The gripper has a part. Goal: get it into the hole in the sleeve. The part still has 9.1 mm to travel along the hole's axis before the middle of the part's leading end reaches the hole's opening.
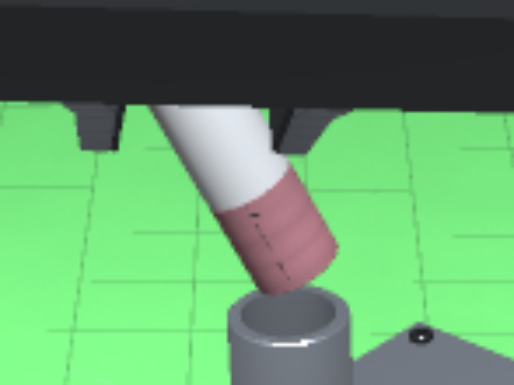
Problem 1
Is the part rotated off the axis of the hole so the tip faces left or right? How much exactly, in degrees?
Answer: Right, 25°

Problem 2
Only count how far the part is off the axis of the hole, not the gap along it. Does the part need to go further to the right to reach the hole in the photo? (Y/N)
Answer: N

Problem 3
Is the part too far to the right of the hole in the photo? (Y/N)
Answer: Y
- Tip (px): [298, 267]
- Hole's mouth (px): [288, 313]
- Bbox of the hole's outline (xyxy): [240, 289, 336, 337]
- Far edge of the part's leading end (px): [297, 246]
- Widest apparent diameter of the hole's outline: 96 px
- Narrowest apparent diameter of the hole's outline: 47 px
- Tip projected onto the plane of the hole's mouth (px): [300, 307]
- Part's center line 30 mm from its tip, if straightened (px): [291, 130]
